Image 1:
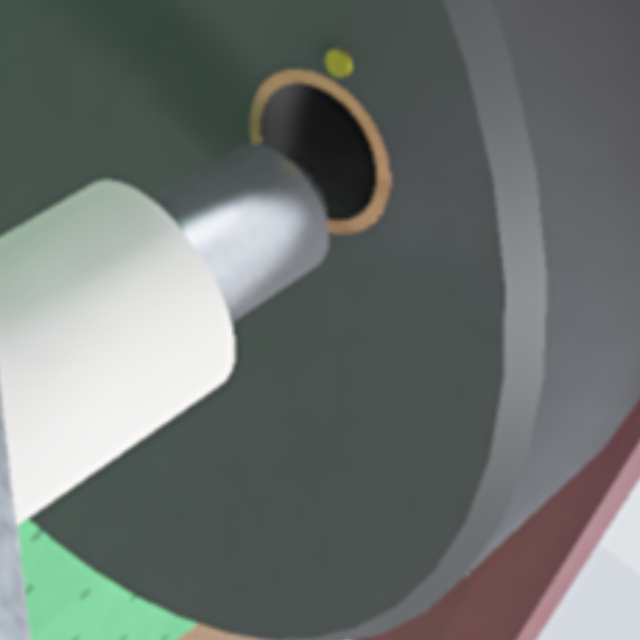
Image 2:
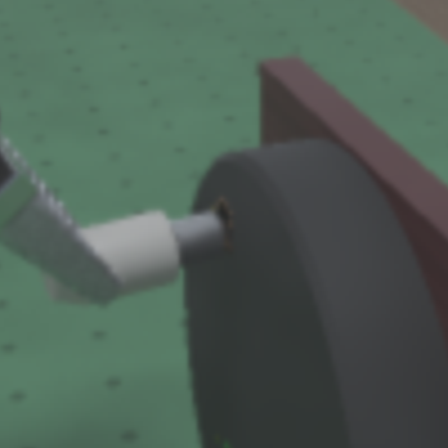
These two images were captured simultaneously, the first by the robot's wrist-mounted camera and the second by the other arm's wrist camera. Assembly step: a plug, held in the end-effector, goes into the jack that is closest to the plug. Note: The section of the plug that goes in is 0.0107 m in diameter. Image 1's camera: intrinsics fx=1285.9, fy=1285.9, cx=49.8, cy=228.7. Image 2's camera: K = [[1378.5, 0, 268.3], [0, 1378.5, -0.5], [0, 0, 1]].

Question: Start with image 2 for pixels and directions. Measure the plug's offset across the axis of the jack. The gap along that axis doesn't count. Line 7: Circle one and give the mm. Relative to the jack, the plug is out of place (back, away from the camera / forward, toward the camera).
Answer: Forward, toward the camera, 3 mm
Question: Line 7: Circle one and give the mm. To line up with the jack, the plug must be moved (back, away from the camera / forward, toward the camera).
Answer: Back, away from the camera, 3 mm
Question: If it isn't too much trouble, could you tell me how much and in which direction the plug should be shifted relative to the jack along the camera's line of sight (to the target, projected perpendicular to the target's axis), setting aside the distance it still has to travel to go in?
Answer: 3 mm away from the camera
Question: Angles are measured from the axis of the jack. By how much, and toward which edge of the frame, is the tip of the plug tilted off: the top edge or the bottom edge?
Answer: 4.6° toward the top edge
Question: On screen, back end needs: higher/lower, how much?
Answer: Higher, 4.6°
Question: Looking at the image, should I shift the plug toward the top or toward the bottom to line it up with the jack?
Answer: Shift it toward the top of the image.
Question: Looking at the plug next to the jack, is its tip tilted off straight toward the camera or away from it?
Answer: Its tip is tilted off away from the camera.
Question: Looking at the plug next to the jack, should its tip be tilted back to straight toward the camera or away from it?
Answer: Its tip should be tilted back toward the camera.
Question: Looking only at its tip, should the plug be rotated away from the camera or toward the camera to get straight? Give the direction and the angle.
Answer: Toward the camera, 3.6°
